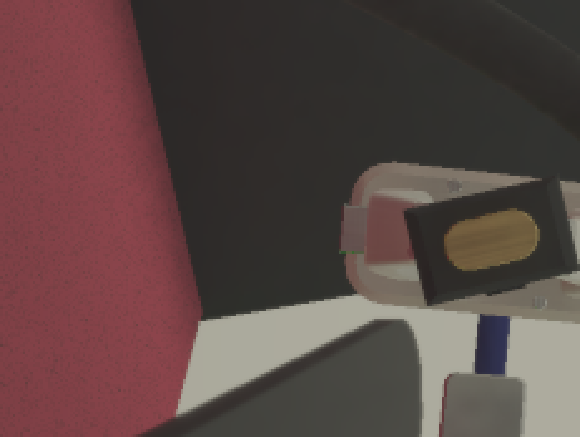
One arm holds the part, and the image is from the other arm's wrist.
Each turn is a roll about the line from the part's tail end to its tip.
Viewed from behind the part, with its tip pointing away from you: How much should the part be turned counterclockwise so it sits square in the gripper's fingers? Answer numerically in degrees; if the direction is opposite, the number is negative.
19
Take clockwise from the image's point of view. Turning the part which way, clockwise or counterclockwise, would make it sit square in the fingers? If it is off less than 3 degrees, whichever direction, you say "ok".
clockwise
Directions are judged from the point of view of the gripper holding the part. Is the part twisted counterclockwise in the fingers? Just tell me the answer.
no
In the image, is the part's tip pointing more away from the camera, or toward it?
toward
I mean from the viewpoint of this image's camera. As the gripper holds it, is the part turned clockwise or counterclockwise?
counterclockwise
